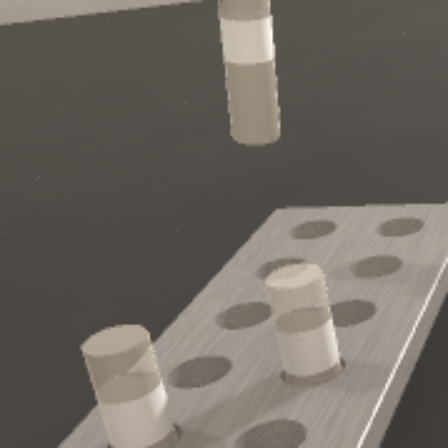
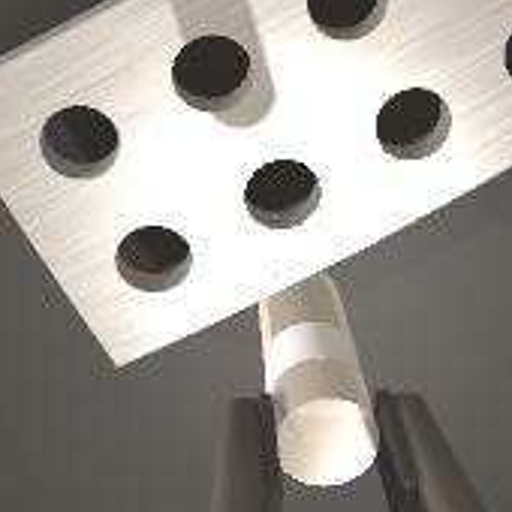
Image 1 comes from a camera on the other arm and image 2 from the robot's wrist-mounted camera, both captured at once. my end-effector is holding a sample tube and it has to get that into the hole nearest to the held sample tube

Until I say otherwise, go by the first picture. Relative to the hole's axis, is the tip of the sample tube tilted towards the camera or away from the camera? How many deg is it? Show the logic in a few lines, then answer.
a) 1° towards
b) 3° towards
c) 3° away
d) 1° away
If it were straight, the sample tube would be seen about 74° from end-on
It's seen about 71° from end-on
Its back end leans 74 - 71 = 3° towards the camera, so its tip points away from the camera
=> c

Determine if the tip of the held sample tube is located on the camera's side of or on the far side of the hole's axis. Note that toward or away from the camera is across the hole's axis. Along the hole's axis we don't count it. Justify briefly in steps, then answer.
The first picture: tip at (256, 137), hole at (281, 268)
The second picture: tip at (298, 300), hole at (282, 194)
Let g be the gap along the axis, d the offset away from the first picture's camera, and s the offset to the right in the first picture
s ≈ 0.6 mm
In the first picture it looks 34.8 mm out along the axis: 0.92 g + 0.39 d = 34.8
In the second picture it looks -1.9 mm across the axis (right is positive): -0.79 d - 0.62 s = -1.9
Solving: g = 37.0 mm, d = 1.9 mm
=> Far side

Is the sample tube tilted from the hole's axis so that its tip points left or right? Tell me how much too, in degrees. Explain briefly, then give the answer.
Tip at (256, 137)
30 mm back along its center line: (246, 23)
If it were straight, that would be at (232, 22)
The difference has a component of 12.8 px right
At about 4.18 px/mm, that's 12.8 / 4.18 = 3.1 mm
Its back end leans asin(3.1 / 30) = 6° that way, so its tip points left
=> Left, 6°

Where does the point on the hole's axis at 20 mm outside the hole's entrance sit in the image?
(267, 201)

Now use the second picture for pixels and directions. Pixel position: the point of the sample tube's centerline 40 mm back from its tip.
(324, 431)

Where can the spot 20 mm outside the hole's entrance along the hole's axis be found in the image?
(296, 243)

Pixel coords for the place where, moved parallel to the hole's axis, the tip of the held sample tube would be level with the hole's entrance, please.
(273, 201)

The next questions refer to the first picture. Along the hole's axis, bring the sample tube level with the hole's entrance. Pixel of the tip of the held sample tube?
(283, 265)
